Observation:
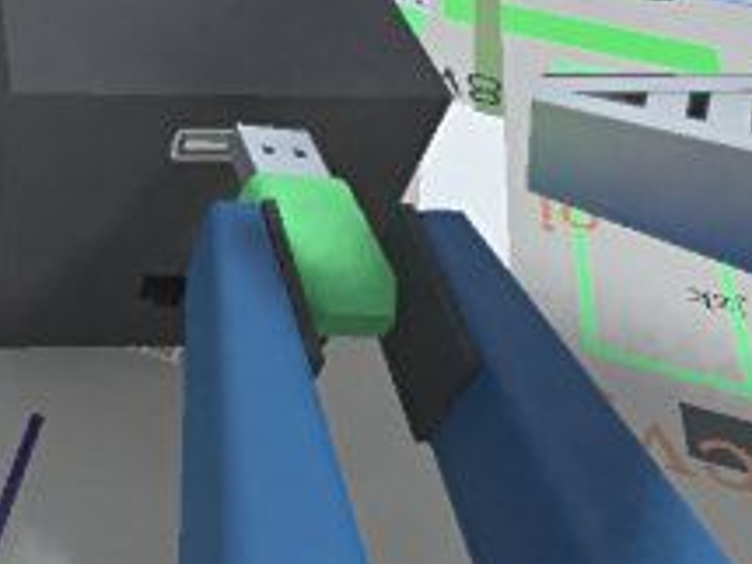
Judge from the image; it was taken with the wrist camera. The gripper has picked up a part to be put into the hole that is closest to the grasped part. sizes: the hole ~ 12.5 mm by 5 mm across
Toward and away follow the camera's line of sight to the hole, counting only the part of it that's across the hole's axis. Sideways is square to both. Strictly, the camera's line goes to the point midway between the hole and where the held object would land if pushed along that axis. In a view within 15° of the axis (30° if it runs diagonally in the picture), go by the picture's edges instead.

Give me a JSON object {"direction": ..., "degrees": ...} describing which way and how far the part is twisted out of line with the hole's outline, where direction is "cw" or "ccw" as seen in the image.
{"direction": "cw", "degrees": 9.2}

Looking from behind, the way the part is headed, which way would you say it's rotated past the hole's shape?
Clockwise.

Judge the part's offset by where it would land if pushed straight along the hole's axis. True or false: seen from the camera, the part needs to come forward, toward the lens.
False

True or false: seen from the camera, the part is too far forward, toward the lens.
True

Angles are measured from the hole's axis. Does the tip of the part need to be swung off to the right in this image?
Yes.

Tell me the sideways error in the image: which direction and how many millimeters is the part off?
Right, 8 mm

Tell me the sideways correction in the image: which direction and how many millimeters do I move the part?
Left, 8 mm

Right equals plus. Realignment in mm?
-8 mm

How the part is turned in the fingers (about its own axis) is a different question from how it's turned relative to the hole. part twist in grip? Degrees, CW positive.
+9.2°

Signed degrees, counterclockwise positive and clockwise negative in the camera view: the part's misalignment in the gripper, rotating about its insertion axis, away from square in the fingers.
-9.2°

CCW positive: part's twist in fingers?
-9.2°
